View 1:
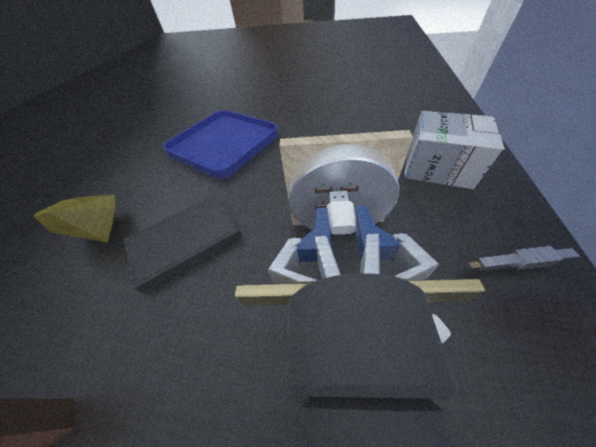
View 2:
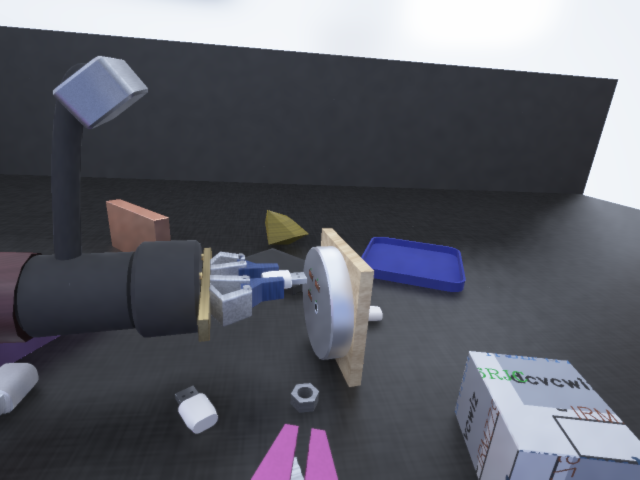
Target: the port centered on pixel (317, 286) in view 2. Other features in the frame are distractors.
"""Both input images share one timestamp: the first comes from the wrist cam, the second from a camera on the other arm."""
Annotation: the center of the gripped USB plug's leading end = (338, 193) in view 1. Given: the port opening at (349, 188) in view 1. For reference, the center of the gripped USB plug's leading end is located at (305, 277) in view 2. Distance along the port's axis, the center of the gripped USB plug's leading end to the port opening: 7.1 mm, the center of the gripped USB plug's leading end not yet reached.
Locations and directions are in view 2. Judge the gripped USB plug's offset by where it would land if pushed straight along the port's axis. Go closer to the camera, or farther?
Closer.
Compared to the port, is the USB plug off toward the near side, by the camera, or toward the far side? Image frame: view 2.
Toward the far side, 6.7 mm.
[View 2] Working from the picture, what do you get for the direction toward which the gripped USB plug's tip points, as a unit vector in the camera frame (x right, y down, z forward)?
[0.96, -0.04, 0.27]
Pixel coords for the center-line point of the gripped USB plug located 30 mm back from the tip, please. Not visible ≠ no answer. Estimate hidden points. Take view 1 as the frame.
(342, 227)
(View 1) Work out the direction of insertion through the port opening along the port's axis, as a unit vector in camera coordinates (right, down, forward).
[0.01, -0.79, 0.62]
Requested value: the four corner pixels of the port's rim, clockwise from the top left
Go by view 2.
(315, 279), (319, 286), (319, 292), (315, 285)
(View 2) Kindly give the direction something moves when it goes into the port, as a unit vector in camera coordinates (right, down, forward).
[0.96, -0.04, 0.27]
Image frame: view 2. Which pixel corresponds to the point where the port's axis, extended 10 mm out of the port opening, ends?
(304, 287)
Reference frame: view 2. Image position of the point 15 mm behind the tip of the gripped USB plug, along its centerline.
(285, 279)
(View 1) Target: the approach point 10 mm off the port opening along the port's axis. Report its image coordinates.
(351, 198)
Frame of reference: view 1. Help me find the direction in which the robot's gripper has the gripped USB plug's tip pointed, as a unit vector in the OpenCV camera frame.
[0.01, -0.79, 0.61]
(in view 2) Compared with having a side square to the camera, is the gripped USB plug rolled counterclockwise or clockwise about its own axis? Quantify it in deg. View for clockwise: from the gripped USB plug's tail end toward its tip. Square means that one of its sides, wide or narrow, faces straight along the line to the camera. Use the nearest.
Can't tell exactly from this view: probably between 35° clockwise and 5° clockwise. A closer look or another angle would help.
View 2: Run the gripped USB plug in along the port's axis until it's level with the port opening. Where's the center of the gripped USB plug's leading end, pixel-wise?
(314, 277)
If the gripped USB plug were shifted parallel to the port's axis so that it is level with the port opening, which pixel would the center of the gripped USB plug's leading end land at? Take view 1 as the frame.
(337, 186)
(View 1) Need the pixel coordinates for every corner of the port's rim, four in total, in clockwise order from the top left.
(341, 186), (358, 186), (357, 190), (340, 191)
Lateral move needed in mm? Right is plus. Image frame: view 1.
8.3 mm
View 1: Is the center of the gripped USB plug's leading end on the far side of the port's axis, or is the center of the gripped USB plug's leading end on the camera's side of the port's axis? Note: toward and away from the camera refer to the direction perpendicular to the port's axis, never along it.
Camera's side
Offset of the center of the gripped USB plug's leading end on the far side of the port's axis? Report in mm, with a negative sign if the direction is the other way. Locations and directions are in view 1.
-4.7
